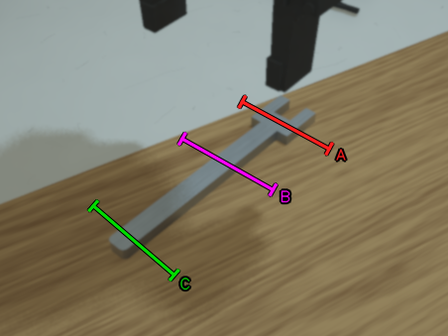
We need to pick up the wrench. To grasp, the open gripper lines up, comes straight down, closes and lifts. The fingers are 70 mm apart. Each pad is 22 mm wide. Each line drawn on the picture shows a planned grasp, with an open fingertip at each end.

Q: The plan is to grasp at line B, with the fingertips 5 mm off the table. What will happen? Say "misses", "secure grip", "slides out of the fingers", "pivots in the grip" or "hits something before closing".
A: secure grip
